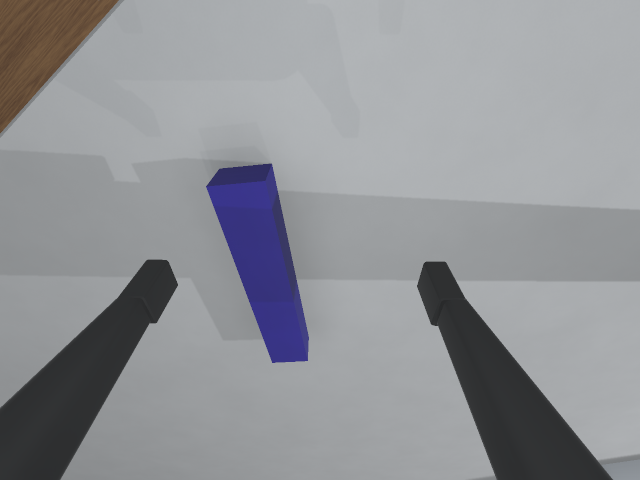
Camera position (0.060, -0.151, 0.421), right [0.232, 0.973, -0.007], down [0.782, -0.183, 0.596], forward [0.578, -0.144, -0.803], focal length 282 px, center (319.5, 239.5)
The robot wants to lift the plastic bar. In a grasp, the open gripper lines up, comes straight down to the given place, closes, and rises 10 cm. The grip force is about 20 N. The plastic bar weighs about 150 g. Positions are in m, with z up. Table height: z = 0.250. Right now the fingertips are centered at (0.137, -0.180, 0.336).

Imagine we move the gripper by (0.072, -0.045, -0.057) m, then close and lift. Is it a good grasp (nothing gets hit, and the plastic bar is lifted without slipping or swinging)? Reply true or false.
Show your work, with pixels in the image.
Open fingertips: (203, 299) and (340, 300)
Their height above the table: 0.029 m
Way in: clear.
Between the pads: nothing. They close 0.003 m short of it.
Answer: false

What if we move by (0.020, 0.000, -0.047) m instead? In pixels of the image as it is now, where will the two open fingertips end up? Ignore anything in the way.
(225, 241) and (398, 242)

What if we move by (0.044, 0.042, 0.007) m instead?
(298, 336) and (518, 337)
